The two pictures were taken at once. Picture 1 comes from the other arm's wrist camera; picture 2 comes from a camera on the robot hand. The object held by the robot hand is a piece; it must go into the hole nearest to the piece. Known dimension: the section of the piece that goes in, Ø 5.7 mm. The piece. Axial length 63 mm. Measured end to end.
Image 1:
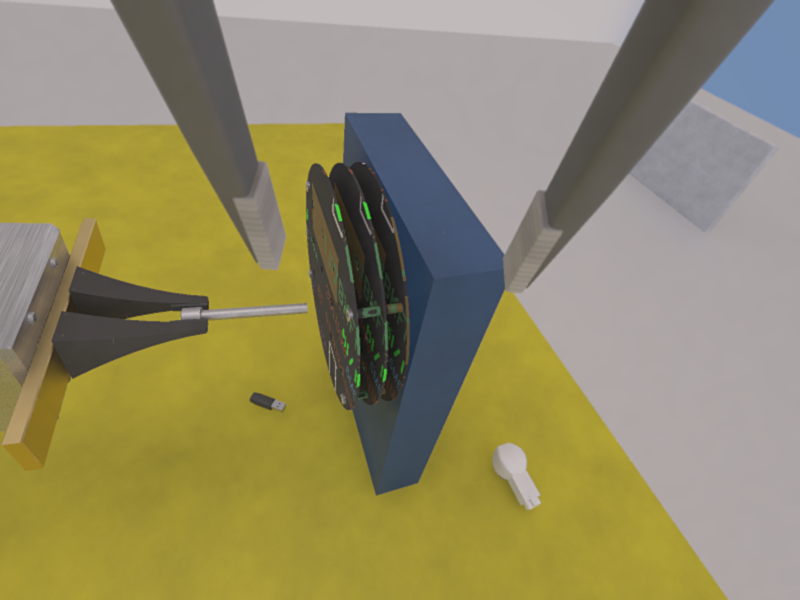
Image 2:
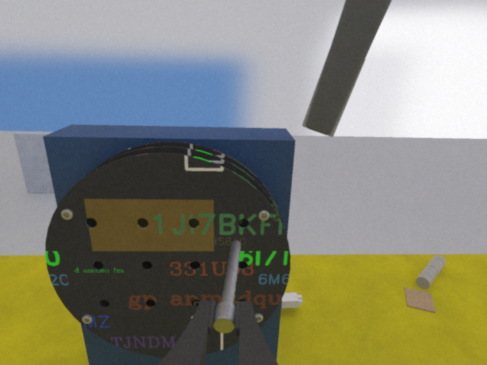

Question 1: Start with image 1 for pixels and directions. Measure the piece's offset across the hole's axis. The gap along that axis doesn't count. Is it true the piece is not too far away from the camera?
No
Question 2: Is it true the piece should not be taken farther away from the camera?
Yes
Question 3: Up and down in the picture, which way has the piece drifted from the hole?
Up
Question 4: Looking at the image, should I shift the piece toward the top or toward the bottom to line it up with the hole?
Shift it toward the bottom of the image.
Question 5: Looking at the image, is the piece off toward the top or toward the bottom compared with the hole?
It's off toward the top of the image.
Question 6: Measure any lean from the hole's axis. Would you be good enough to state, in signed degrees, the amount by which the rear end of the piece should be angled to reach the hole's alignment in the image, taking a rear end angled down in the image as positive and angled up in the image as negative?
+4.2°
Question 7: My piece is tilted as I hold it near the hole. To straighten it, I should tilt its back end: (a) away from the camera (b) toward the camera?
b
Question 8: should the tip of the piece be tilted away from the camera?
yes
